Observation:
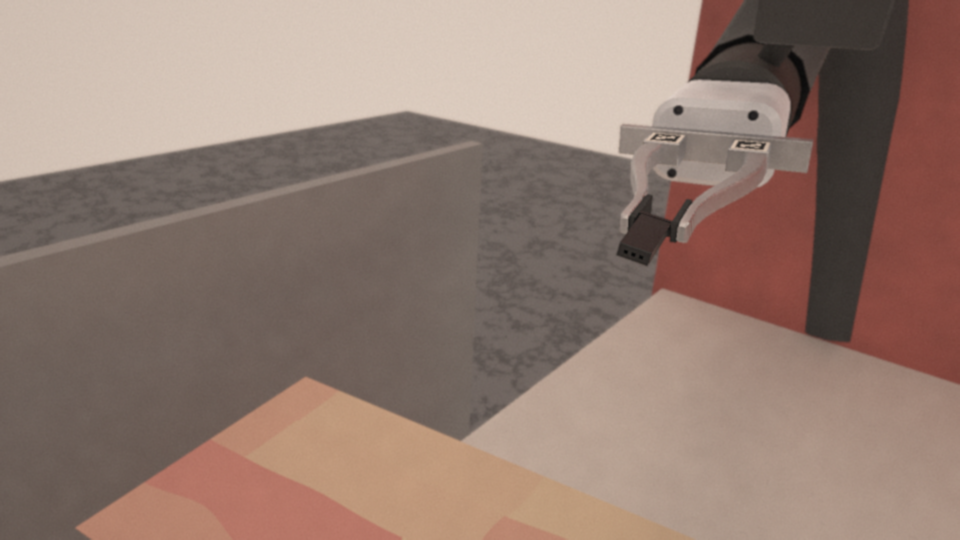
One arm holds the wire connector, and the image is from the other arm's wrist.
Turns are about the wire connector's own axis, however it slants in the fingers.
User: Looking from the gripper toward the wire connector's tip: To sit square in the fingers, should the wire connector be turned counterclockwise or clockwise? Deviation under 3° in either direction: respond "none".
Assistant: clockwise
